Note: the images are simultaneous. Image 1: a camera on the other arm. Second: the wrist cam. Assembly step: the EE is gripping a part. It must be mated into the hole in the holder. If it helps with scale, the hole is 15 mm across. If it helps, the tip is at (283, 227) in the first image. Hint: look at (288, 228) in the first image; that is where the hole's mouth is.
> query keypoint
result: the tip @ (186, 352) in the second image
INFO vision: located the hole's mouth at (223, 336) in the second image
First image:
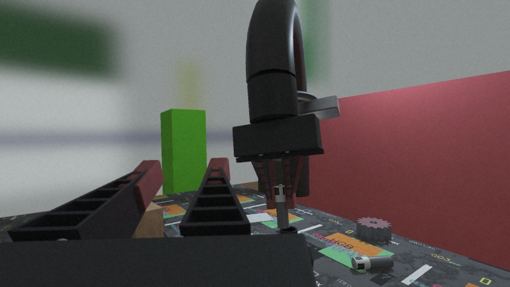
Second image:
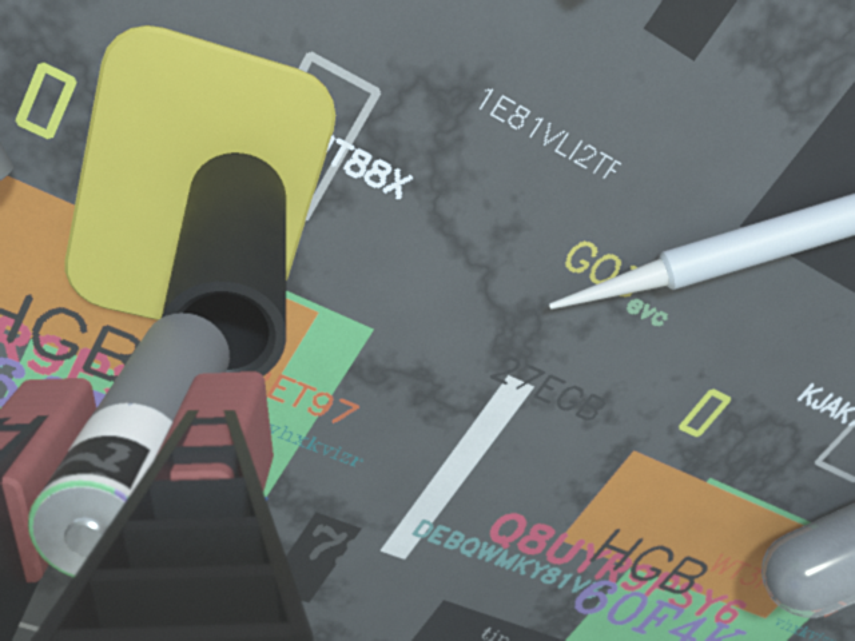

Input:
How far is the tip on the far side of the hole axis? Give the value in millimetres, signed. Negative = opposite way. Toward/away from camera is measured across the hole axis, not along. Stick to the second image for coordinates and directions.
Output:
3.1
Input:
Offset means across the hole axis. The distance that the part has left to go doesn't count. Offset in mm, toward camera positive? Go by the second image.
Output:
-3.1 mm
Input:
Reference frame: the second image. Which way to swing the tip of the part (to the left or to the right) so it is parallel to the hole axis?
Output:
Left
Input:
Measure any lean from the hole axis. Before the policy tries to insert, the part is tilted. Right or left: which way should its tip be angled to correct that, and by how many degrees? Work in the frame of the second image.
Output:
Left, 8.7 degrees
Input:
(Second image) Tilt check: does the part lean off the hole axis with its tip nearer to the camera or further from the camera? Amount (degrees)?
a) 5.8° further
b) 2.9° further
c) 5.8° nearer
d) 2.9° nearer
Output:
a
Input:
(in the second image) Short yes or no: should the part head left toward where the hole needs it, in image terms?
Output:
No
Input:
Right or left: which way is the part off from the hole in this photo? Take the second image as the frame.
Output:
It's off to the left.
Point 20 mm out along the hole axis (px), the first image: (288, 212)
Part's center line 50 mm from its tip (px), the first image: (280, 185)
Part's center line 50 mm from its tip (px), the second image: (88, 533)
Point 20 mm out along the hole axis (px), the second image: (215, 406)
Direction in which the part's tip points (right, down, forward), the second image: [0.00, -0.40, 0.92]
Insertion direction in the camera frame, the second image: [-0.13, -0.51, 0.85]
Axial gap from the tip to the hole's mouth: 1.3 mm
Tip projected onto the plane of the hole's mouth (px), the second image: (187, 347)
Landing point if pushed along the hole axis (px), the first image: (283, 228)
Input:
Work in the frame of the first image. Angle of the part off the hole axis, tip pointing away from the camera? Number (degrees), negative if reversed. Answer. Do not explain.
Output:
-9.5
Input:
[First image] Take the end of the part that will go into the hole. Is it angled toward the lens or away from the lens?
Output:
Toward the lens
